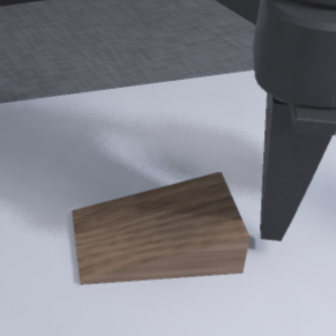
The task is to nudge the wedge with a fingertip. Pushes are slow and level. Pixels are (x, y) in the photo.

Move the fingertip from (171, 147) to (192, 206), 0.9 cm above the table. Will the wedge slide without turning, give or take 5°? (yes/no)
no
